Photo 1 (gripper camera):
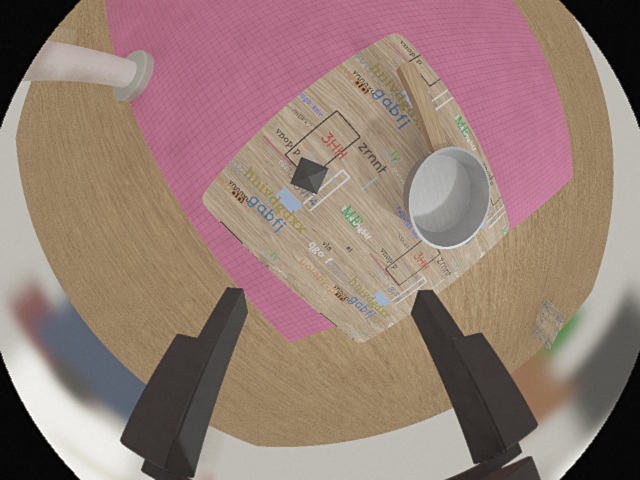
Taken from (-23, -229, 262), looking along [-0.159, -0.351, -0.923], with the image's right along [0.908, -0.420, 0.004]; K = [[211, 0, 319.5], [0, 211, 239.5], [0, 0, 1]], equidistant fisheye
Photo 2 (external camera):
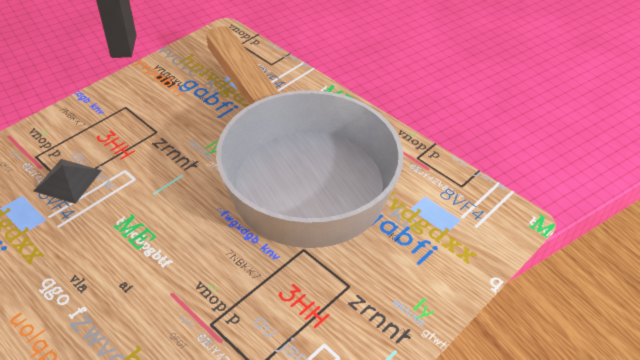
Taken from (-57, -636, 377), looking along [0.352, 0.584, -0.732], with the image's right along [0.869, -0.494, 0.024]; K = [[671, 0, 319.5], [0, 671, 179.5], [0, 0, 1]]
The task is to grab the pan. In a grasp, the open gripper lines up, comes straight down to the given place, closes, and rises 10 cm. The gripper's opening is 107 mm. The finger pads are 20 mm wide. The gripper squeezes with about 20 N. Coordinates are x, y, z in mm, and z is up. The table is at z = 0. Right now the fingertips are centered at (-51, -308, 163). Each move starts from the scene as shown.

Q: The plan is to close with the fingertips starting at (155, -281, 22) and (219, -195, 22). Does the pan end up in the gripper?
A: No

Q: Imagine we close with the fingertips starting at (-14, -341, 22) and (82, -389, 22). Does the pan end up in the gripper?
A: No.

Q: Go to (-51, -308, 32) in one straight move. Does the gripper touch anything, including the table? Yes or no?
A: No
